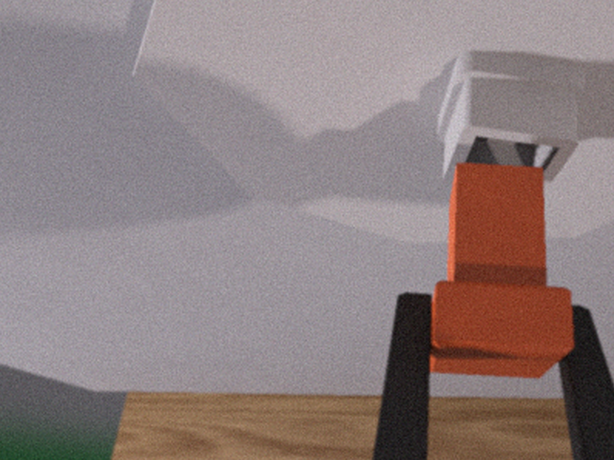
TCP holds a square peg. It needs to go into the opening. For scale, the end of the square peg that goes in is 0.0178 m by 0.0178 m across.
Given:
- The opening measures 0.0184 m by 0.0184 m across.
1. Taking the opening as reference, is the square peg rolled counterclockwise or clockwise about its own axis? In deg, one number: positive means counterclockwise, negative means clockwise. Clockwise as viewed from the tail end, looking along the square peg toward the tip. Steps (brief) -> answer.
Across its tip, its midline runs from (452, 182) to (534, 187)
Matched to the opening, that would run from (453, 180) to (532, 189)
So it's rolled about 7° counterclockwise
Answer: 7

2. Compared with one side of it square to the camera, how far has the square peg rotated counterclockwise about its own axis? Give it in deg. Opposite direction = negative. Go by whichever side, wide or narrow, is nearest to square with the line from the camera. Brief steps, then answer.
Across its tip, its midline runs from (452, 182) to (534, 187)
Square to the camera, that would run from (452, 185) to (535, 184)
So it's rolled about 8° clockwise
Answer: -8

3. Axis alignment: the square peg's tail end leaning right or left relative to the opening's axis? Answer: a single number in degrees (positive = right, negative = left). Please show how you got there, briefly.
Tip at (493, 184)
30 mm back along its center line: (493, 317)
If it were straight, that would be at (490, 316)
The difference has a component of 2.7 px right
At about 5.04 px/mm, that's 2.7 / 5.04 = 0.5 mm
Its tail end leans asin(0.5 / 30) = 1° that way, so its tip points left
Answer: 1

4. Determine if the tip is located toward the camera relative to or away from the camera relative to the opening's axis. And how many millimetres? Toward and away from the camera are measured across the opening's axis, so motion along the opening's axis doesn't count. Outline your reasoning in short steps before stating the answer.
Tip at (493, 184), opening at (506, 164)
Gap along the axis ≈ 6.8 mm
Pushed straight in, it lands at (494, 157)
Its miss has a component of 6.1 px toward the camera
Scale that way ≈ 2.38 px/mm
Offset = 6.1 / 2.38 = 2.6 mm
Answer: Toward, 2.6 mm
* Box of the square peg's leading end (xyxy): [449, 161, 543, 205]
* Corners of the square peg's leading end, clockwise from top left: (456, 161), (543, 166), (526, 205), (449, 200)
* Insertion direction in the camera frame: [0.07, -0.92, 0.39]
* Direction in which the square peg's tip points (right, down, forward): [0.05, -0.93, 0.37]
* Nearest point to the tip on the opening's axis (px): (506, 190)
